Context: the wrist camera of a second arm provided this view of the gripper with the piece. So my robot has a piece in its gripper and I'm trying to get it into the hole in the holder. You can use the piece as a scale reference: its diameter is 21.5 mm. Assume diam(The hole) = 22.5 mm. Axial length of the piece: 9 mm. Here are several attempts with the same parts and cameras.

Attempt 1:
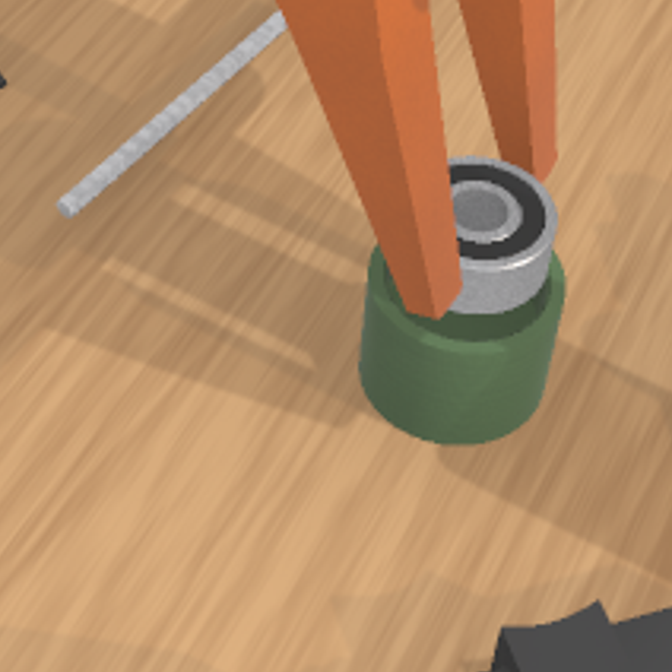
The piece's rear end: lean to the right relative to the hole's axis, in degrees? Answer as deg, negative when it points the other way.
0

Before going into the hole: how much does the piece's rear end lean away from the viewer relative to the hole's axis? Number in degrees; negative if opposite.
0

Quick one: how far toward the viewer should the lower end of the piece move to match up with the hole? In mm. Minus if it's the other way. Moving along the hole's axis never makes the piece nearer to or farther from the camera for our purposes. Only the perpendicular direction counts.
0.0

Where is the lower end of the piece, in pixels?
[471, 255]

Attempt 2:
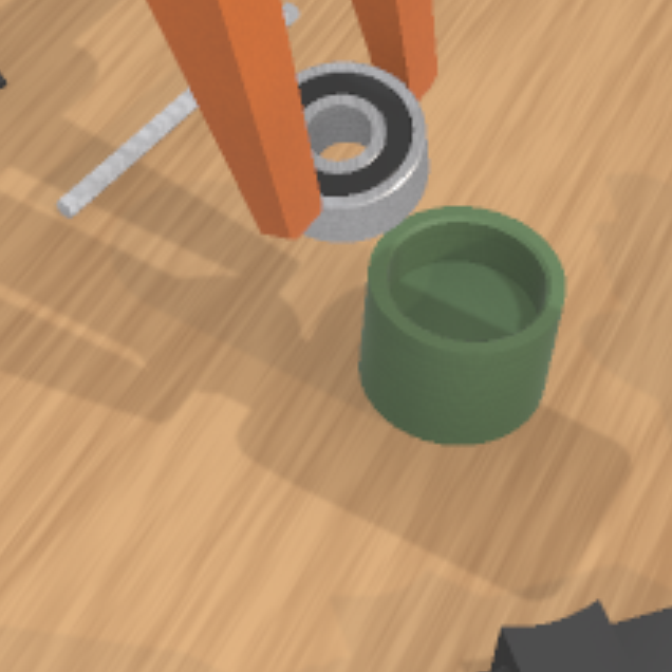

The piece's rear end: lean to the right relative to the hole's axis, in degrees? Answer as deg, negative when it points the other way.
-6

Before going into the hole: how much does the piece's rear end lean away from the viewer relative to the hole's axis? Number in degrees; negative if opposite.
-16

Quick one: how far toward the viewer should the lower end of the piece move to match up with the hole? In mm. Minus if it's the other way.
-3.8

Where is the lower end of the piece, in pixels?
[345, 169]

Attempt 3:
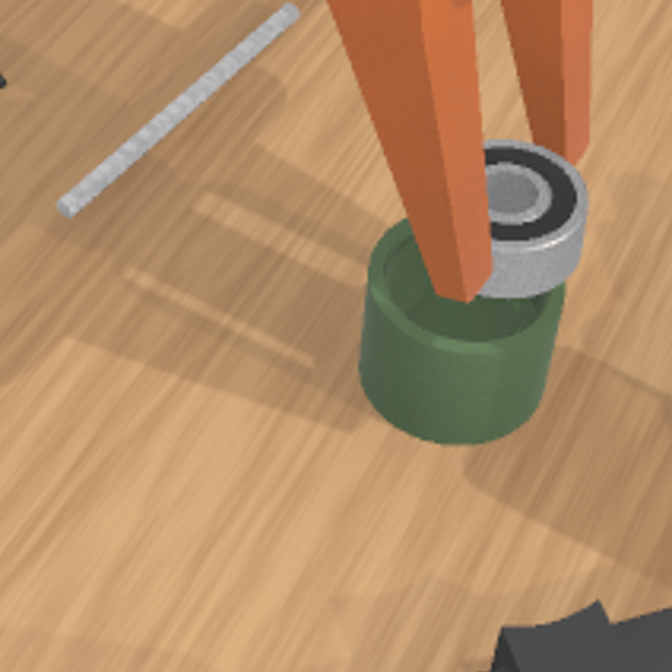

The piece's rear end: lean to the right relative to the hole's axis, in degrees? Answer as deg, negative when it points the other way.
-3

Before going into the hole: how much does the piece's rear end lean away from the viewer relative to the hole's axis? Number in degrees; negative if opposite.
+1

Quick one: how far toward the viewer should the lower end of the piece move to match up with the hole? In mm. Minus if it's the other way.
-1.2

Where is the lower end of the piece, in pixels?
[502, 240]

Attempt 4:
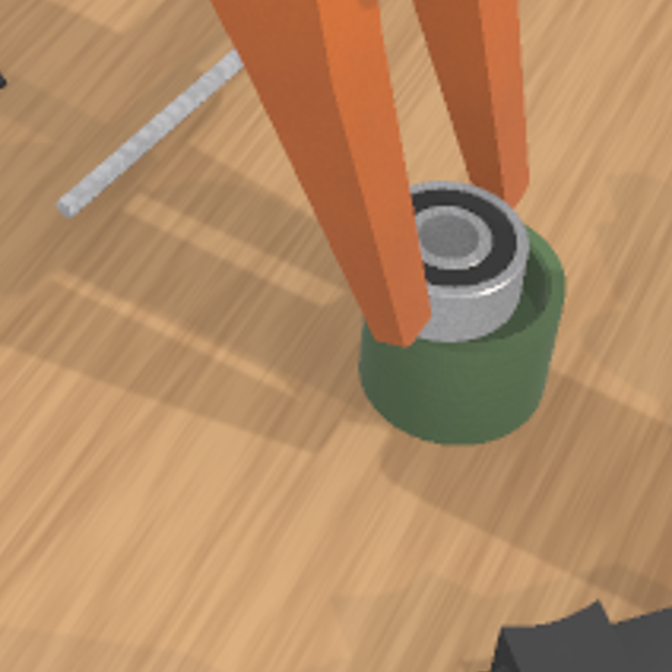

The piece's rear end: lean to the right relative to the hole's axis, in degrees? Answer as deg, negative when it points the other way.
0

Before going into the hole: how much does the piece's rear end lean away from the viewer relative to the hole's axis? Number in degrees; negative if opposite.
0

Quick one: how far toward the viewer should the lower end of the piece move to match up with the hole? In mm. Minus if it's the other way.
-4.8

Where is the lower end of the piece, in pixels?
[442, 281]

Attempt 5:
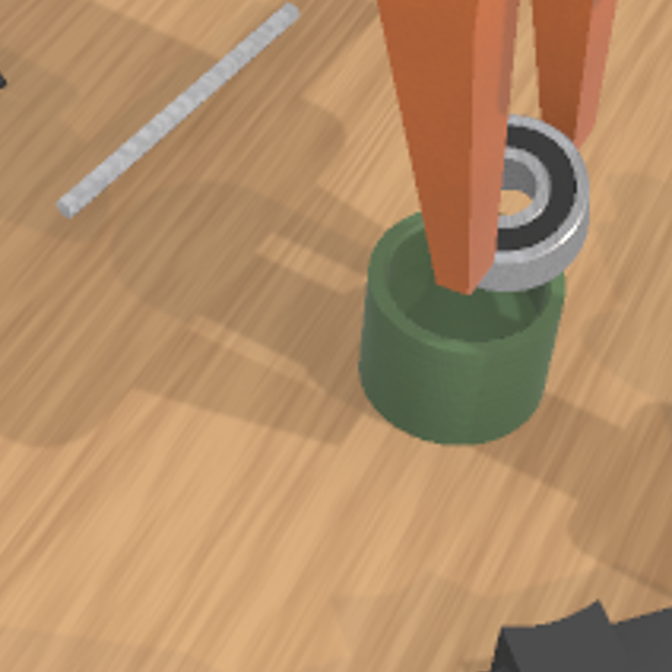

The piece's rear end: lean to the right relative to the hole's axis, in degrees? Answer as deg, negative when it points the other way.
-7

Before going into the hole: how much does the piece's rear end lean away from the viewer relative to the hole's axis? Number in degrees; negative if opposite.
-20

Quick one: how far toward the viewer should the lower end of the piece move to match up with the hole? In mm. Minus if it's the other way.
-2.0

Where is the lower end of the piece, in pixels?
[508, 217]

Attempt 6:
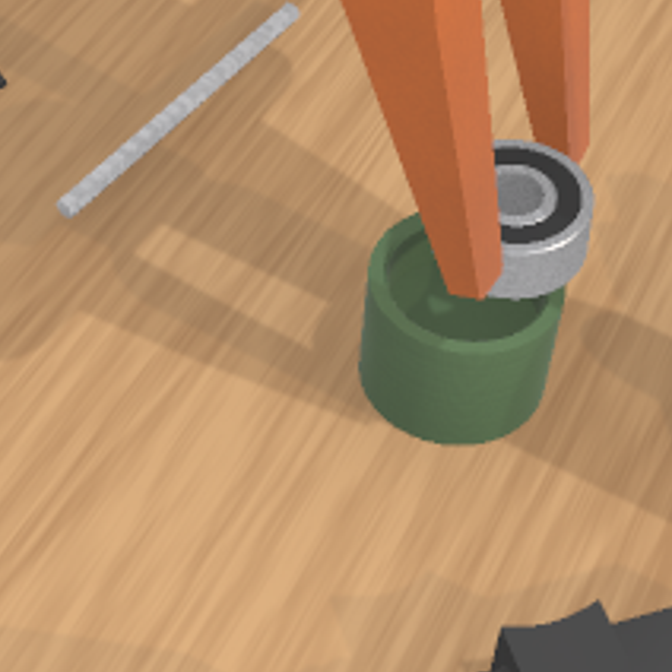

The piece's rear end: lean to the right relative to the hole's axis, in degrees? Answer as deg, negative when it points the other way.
-4

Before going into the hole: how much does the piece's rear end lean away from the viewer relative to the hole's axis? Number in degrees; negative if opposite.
-1

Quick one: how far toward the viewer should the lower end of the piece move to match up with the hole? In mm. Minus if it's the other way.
+1.1

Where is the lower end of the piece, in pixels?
[509, 239]

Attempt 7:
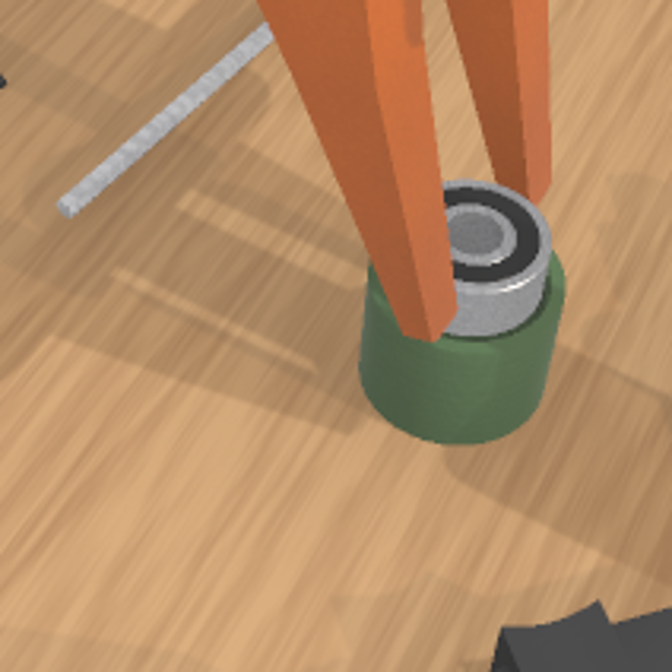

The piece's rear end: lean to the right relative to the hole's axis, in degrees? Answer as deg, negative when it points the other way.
0

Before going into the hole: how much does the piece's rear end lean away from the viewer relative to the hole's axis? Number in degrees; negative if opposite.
0

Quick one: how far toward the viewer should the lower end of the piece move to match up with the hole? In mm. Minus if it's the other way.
-0.4

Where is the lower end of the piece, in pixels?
[466, 277]
